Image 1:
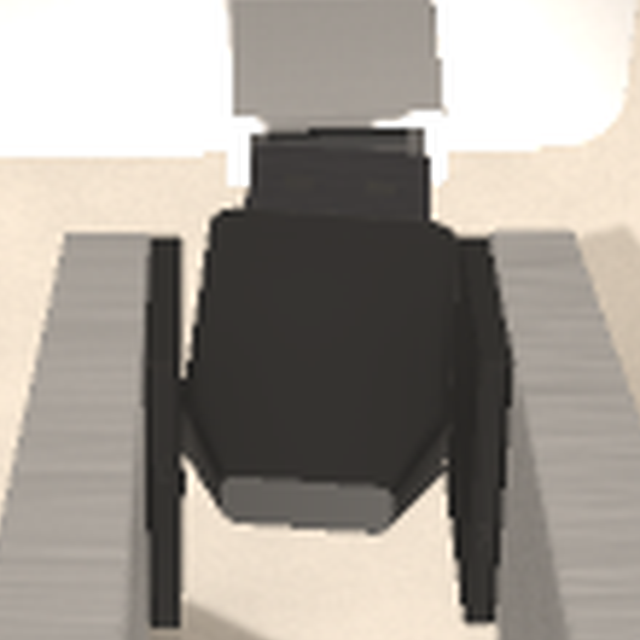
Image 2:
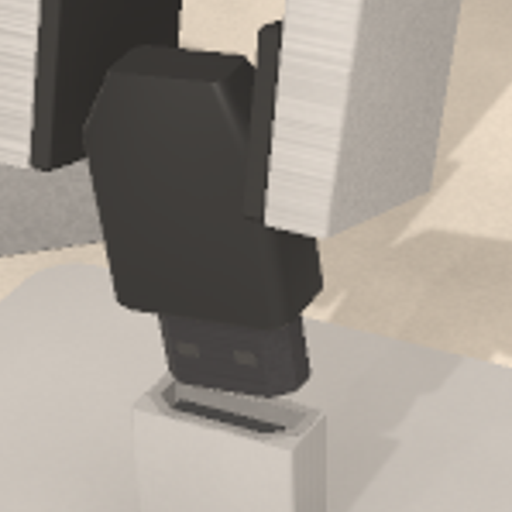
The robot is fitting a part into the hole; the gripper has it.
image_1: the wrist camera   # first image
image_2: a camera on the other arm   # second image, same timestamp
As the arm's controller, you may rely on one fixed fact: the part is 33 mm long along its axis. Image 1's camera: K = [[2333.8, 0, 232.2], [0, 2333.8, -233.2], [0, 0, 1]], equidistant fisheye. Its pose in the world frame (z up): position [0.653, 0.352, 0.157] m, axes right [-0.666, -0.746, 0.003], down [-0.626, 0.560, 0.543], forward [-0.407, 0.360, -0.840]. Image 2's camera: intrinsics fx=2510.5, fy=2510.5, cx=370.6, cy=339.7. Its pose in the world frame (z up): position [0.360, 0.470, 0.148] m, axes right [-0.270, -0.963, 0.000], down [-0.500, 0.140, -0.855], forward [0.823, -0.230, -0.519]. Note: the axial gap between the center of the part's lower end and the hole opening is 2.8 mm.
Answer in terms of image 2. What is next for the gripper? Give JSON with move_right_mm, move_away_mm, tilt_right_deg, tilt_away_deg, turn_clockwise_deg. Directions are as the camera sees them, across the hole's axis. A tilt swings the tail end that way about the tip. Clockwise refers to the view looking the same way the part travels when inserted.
{"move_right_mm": -0.7, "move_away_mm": -0.7, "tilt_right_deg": 7, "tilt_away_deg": 0, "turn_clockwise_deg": -1}
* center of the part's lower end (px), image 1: [342, 166]
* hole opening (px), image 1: [337, 150]
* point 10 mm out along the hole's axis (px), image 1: [342, 239]
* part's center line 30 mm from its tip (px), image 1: [310, 473]
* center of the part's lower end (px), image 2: [235, 379]
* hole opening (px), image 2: [228, 409]
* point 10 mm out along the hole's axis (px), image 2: [225, 317]
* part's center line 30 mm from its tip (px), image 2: [183, 92]
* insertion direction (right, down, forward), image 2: [0.00, 0.85, 0.52]
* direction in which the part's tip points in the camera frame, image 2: [0.12, 0.85, 0.52]
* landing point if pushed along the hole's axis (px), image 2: [235, 405]
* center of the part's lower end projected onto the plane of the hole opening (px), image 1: [341, 142]
